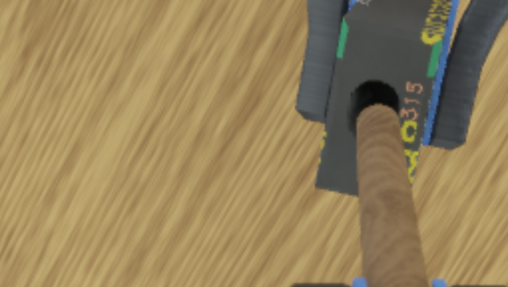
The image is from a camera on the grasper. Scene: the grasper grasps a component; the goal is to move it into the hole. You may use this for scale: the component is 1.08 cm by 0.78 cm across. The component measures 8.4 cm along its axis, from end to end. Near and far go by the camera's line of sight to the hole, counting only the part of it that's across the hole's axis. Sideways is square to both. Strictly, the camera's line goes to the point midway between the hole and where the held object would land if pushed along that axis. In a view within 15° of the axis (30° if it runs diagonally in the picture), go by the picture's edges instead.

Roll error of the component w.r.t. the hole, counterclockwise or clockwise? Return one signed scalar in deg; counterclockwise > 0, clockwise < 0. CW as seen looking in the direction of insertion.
9
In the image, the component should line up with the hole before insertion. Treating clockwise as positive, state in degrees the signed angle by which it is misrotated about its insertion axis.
-9°
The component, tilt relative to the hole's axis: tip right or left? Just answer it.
Left
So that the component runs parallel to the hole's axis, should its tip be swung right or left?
Right
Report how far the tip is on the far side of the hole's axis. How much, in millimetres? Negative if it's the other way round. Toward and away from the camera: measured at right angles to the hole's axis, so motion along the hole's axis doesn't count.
1
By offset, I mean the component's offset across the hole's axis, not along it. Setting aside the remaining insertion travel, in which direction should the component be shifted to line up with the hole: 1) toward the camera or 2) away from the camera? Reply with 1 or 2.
1
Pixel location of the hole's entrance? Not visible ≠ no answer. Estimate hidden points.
(373, 112)
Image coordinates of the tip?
(378, 133)
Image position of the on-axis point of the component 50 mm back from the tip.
(391, 254)
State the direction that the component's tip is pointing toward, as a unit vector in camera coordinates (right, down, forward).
[-0.01, -0.41, 0.91]
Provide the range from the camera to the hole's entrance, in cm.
18.4 cm
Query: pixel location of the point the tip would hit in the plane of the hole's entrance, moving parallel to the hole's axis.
(382, 120)
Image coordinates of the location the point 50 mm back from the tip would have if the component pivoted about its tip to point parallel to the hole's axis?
(335, 241)
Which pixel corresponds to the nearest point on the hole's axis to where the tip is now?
(368, 124)
